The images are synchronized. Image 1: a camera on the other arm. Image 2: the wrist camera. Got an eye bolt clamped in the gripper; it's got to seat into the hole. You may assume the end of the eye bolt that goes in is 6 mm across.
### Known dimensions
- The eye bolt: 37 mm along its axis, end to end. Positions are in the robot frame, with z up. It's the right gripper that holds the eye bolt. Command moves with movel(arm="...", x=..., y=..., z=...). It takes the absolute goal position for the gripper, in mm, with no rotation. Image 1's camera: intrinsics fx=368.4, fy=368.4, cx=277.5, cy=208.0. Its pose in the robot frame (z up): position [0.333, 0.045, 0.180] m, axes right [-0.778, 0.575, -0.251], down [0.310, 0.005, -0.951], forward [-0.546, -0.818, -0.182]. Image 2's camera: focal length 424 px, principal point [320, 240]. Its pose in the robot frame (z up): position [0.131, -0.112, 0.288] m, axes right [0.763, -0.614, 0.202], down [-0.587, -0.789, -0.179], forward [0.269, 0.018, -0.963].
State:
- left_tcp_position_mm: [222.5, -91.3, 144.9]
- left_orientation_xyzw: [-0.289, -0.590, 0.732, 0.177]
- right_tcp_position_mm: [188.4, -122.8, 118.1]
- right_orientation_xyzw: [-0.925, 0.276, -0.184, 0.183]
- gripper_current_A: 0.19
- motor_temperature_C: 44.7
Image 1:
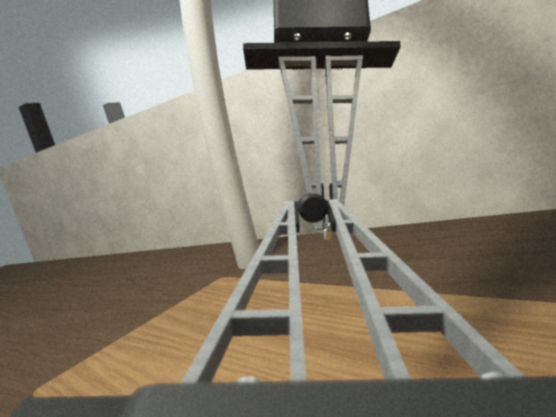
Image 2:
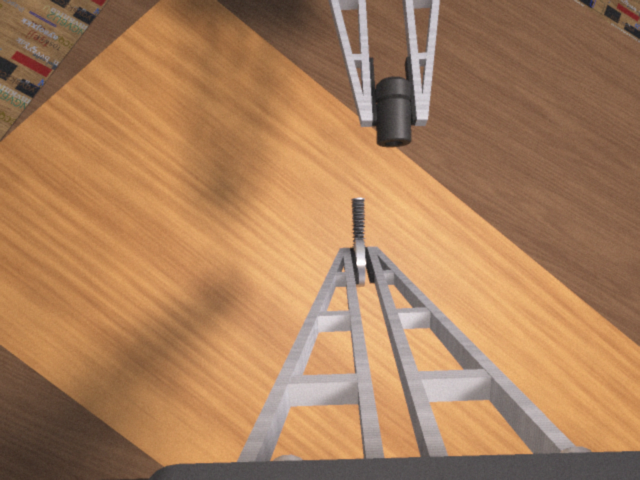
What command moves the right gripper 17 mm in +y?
movel(arm="right", x=188.4, y=-105.8, z=118.1)
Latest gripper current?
0.19 A
